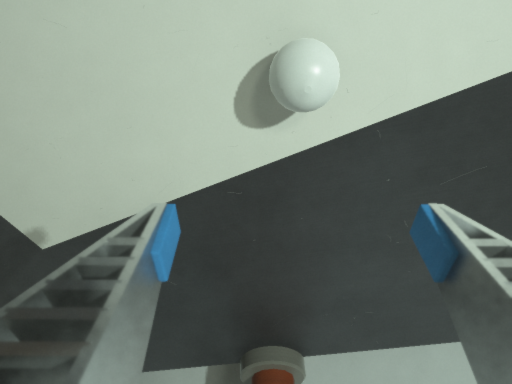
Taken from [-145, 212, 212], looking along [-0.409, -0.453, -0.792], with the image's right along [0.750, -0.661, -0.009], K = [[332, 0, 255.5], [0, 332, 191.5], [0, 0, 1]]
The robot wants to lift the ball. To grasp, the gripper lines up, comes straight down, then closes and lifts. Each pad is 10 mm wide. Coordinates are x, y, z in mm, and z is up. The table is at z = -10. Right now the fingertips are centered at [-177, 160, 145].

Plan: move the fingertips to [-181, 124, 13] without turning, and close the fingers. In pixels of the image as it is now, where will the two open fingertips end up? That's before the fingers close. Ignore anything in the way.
[256, 113] and [356, 113]

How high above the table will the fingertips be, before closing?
23 mm

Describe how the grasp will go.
It slips out as the fingers close.

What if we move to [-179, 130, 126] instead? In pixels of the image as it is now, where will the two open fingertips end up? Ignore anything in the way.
[248, 231] and [426, 232]

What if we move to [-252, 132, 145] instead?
[111, 347] and [269, 348]

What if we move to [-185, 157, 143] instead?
[168, 230] and [388, 231]
